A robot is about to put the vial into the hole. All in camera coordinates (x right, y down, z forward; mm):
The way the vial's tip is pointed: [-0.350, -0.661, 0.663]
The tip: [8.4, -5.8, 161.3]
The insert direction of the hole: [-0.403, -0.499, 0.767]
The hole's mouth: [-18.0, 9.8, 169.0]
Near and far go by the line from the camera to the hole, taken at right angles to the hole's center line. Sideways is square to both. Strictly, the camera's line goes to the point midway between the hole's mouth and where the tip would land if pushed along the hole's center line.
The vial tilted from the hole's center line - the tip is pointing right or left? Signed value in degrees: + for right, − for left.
8
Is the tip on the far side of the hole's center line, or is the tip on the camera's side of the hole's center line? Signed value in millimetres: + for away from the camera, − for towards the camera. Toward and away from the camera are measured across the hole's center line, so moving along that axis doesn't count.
-2.9
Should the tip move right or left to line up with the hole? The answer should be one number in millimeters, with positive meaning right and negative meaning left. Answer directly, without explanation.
-30.2
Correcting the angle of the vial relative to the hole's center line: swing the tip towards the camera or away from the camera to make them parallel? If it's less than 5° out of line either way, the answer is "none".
away
